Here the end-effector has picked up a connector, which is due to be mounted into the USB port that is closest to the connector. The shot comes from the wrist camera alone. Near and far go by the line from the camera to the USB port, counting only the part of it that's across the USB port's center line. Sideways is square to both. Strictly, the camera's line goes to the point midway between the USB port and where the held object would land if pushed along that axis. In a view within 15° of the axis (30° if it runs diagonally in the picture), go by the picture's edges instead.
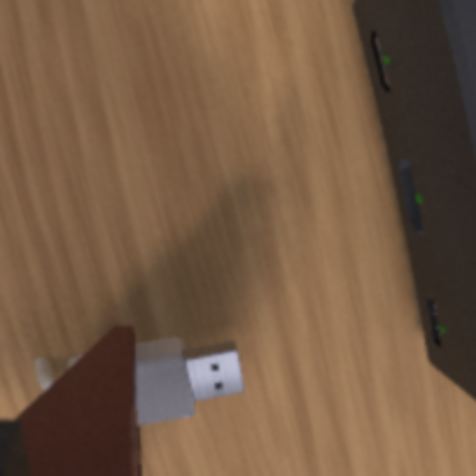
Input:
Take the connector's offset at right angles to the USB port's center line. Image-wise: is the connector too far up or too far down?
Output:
Too far up

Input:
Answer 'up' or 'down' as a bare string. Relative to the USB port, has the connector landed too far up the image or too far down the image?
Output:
up

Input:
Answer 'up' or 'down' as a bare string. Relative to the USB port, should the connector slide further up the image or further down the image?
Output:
down

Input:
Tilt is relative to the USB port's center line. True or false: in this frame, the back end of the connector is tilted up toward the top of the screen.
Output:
True

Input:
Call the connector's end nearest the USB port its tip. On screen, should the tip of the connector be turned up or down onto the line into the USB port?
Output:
up
